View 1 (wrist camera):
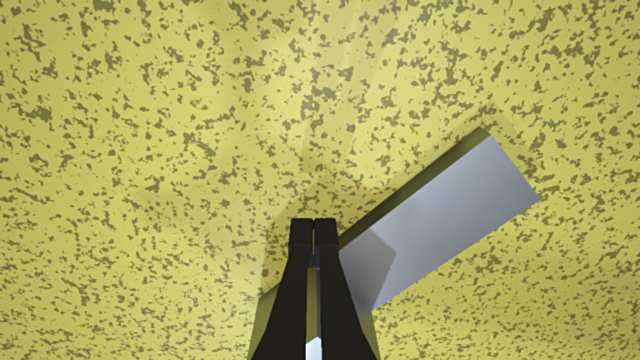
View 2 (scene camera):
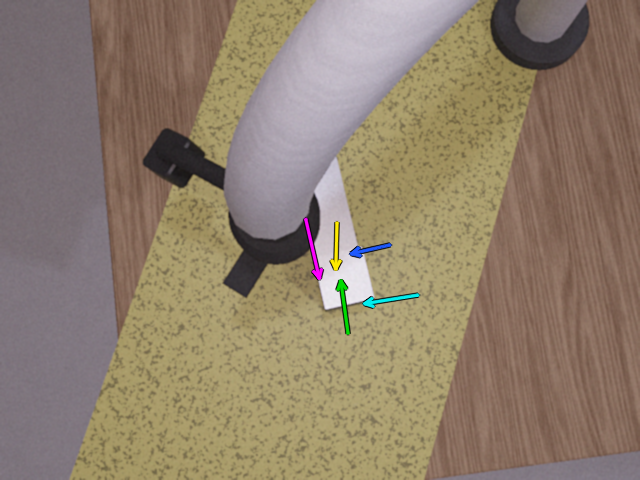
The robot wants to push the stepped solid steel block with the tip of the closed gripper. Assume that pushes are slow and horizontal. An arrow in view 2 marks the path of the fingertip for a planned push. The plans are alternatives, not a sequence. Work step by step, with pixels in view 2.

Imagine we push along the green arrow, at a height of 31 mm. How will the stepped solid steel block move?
Center of mass: (336, 255)
Path: (348, 333) to (340, 281)
The line of the push goes through the center of mass.
That leaves almost no lever to turn it.
Answer: It slides along with almost no turn.

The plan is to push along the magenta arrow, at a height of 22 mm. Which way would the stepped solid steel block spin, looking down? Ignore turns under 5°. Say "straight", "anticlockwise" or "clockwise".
Center of mass: (336, 255)
Path: (305, 219) to (319, 278)
Looking along the push, its line passes 20 mm right of the center of mass.
Pushing on the right turns it counterclockwise.
Answer: anticlockwise
